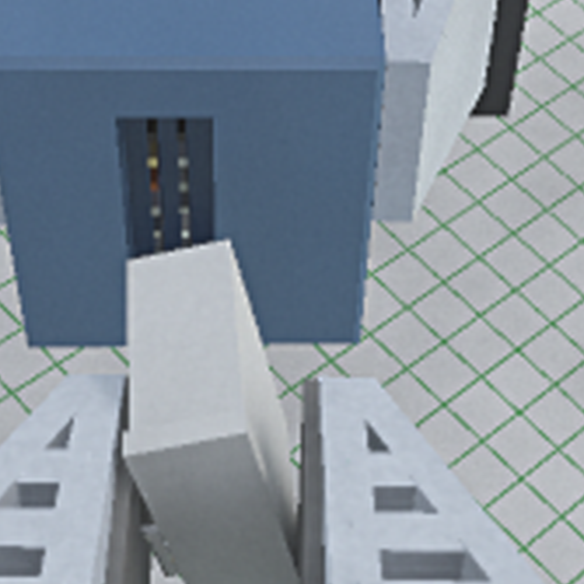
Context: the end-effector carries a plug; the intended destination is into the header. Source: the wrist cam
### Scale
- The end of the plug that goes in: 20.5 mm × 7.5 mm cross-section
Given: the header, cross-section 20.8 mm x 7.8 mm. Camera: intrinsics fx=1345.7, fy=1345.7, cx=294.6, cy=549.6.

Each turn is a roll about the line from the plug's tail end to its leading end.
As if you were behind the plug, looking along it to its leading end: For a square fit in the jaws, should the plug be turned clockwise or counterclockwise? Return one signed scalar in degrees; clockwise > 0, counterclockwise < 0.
13
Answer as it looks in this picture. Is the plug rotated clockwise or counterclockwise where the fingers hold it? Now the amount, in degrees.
Counterclockwise, 13 deg
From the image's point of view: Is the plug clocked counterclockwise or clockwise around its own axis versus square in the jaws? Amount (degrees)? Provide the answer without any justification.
Counterclockwise, 13 deg
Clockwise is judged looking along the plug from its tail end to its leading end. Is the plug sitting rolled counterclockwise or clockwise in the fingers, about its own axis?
Counterclockwise
